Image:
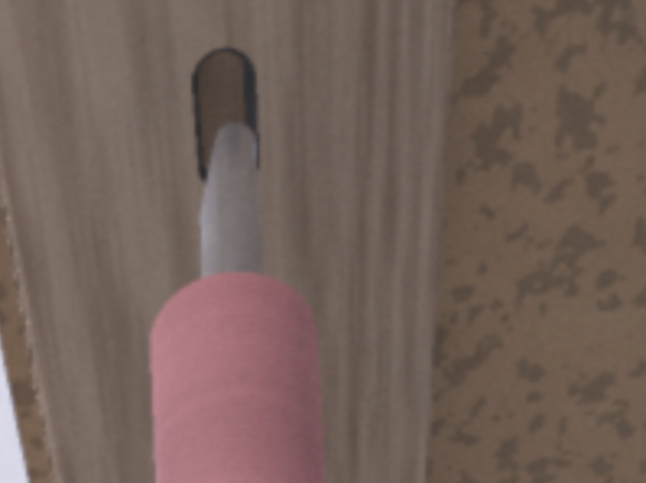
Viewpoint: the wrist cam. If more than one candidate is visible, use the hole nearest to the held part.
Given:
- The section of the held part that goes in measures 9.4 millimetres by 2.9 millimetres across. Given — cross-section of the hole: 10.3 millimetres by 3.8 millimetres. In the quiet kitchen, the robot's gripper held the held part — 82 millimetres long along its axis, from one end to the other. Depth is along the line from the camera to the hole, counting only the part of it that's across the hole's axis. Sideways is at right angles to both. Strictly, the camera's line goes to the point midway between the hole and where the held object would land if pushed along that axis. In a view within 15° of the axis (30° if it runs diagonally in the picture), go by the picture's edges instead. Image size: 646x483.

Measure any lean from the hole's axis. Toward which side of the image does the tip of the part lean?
Right
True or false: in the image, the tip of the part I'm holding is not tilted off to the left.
True
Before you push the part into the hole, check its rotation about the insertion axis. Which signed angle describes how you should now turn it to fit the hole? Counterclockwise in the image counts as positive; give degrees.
+12°
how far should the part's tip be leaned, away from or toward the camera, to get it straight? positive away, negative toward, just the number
+4°
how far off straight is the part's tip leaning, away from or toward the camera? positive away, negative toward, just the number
-4°
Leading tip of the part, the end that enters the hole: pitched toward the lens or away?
Toward the lens
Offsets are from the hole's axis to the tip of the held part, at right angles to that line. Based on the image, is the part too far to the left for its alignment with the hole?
Yes
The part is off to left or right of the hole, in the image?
Left
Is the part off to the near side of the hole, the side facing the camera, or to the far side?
far
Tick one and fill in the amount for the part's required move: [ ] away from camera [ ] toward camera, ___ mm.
Toward camera, 1.7 mm
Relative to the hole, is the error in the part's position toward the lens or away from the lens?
Away from the lens
